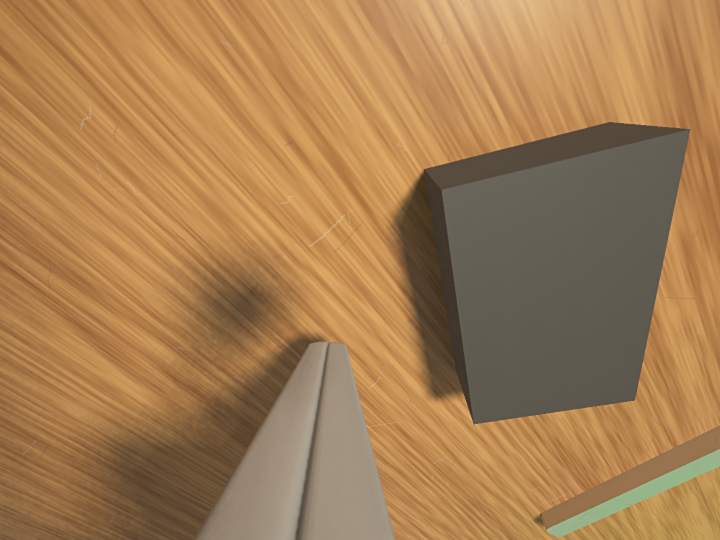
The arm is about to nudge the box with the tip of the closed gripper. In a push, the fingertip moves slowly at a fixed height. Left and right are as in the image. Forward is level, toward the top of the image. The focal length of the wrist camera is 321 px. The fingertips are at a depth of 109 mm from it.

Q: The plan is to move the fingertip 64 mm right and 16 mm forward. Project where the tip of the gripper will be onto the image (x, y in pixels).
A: (529, 308)

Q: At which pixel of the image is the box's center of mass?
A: (534, 289)

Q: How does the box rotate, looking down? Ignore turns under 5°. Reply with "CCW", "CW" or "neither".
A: neither

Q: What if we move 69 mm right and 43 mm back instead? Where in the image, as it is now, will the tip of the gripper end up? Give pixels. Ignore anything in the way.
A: (506, 431)

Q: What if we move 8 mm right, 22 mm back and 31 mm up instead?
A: (346, 481)

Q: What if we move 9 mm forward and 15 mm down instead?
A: (330, 299)
